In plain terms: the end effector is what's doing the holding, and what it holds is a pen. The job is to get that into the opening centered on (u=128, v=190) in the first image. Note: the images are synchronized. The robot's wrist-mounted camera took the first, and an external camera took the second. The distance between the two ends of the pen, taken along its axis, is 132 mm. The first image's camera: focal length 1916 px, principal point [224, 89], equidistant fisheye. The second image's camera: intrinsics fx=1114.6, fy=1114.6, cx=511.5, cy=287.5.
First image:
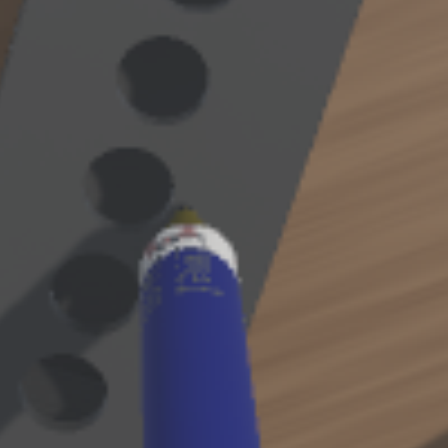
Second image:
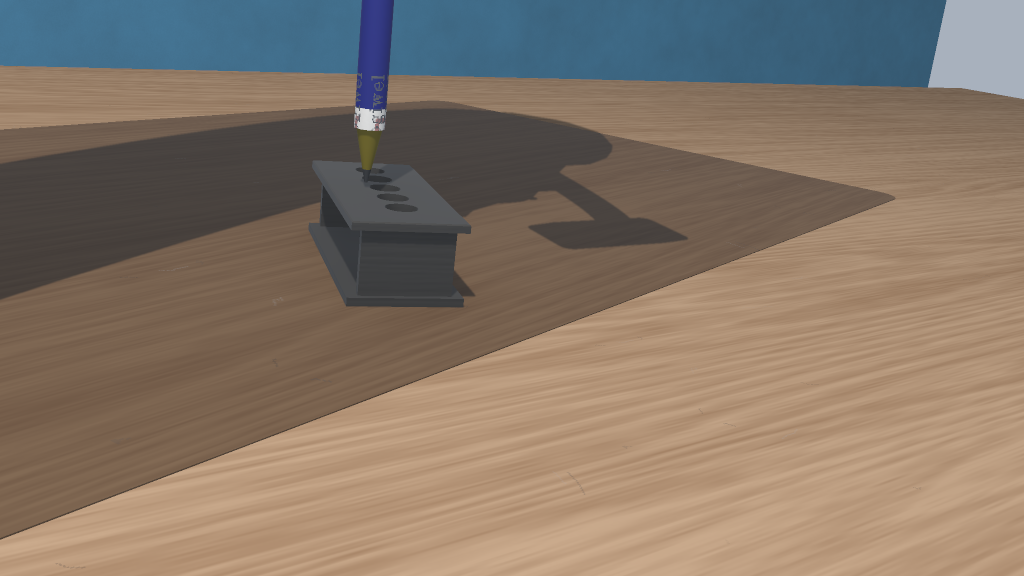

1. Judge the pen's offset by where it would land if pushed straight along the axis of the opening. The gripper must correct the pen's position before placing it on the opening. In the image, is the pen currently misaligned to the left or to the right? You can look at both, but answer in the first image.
To the right
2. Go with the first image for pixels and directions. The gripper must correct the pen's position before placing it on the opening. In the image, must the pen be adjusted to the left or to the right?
To the left
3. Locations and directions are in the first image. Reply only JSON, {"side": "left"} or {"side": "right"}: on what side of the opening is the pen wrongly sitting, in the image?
{"side": "right"}
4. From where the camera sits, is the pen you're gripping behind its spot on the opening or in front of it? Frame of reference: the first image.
Behind
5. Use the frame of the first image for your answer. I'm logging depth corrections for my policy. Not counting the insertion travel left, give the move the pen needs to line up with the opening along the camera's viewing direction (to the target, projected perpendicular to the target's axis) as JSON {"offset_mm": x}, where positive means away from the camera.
{"offset_mm": -1.3}
